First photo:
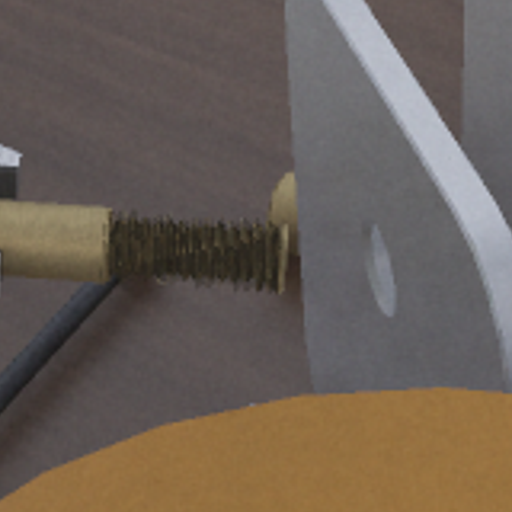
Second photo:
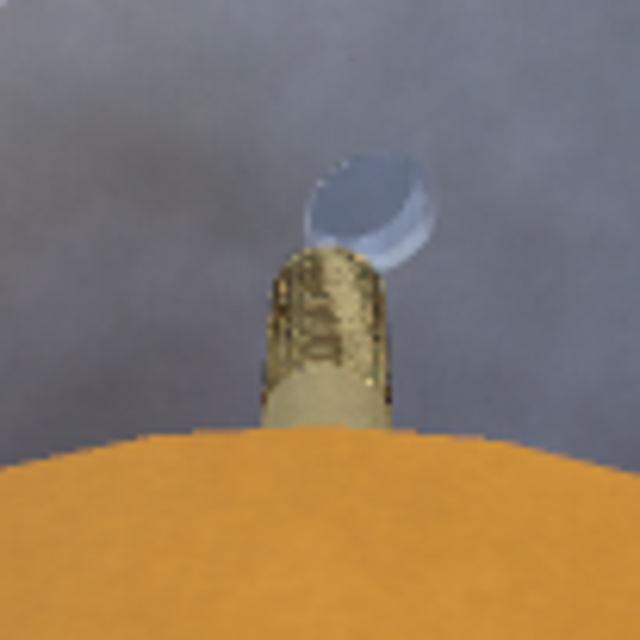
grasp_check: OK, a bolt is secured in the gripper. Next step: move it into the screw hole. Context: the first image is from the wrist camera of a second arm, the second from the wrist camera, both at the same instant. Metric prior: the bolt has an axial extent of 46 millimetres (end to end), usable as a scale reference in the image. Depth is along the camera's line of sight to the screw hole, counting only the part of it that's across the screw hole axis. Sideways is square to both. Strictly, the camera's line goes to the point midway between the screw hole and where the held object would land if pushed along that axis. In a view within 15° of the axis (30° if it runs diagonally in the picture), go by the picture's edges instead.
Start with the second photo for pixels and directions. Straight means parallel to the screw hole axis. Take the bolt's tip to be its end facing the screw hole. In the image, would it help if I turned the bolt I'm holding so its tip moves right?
No
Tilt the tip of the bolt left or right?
Left
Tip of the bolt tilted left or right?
Right
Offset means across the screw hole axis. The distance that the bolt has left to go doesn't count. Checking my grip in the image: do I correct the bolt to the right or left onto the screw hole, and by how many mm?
Right, 7 mm
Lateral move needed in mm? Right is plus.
7 mm
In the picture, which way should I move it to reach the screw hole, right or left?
right
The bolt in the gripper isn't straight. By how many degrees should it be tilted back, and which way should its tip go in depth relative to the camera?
16°, tip toward the camera
